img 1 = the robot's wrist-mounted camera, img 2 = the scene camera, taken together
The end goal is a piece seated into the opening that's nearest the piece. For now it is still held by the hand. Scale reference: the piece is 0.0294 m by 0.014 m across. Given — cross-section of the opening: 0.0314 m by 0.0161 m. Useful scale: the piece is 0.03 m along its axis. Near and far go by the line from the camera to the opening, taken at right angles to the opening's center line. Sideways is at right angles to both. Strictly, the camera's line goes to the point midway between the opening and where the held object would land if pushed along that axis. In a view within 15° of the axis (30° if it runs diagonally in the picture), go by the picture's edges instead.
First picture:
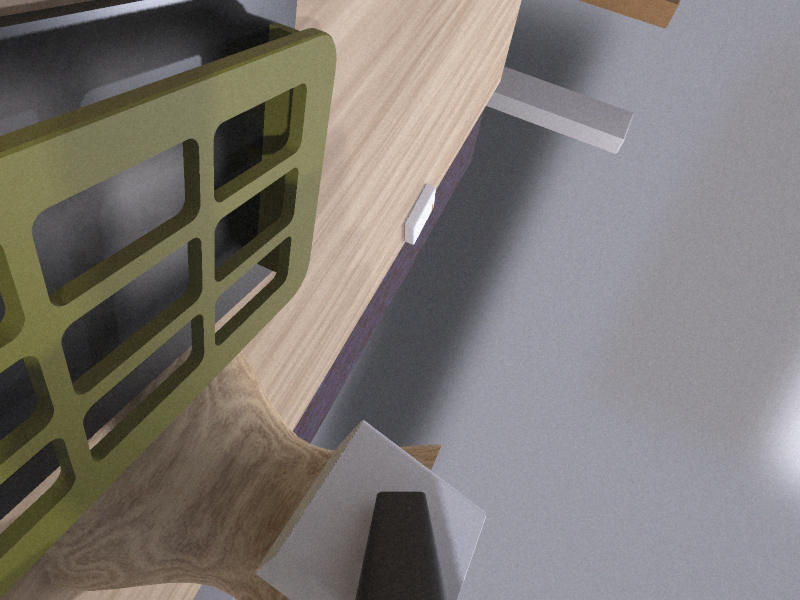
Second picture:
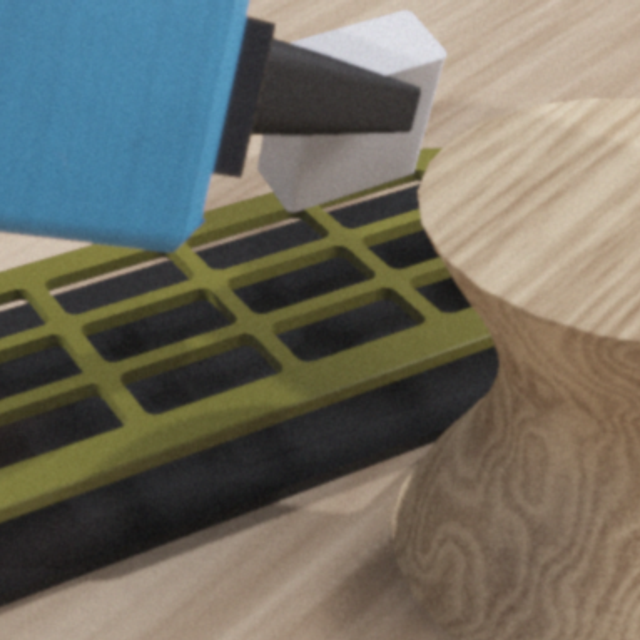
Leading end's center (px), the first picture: [312, 491]
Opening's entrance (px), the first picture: [152, 383]
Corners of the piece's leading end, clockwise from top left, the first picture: [365, 416], [277, 552], [252, 575], [337, 446]
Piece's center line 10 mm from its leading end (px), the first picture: [356, 524]
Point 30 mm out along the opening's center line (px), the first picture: [283, 451]
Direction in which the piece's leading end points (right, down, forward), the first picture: [-0.80, -0.61, -0.01]
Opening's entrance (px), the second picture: [348, 323]
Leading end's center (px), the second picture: [336, 169]
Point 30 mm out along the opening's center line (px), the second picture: [352, 201]
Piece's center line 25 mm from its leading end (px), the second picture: [357, 71]
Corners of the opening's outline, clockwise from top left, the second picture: [265, 325], [389, 284], [430, 321], [303, 365]
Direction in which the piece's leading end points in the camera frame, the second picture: [-0.10, 0.59, 0.80]
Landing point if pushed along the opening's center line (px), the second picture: [331, 329]
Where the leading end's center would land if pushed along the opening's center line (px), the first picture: [136, 398]
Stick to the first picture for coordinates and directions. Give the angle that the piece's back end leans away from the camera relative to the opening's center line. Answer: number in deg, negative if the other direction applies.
14
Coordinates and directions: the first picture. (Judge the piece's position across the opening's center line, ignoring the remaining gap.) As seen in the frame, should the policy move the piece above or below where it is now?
Above
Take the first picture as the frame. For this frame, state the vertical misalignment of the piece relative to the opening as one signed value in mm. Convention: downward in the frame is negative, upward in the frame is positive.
-3.7 mm
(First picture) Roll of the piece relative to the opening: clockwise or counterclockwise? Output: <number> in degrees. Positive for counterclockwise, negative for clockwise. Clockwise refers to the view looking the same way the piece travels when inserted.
1
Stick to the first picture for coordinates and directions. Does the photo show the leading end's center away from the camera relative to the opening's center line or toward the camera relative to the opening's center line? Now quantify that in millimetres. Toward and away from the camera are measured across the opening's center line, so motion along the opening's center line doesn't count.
Toward, 1.9 mm
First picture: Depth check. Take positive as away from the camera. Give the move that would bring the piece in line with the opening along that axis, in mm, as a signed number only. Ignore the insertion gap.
+1.9
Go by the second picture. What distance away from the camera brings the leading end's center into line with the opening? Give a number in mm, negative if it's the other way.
2.3
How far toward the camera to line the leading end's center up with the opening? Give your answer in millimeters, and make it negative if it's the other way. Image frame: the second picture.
-2.3
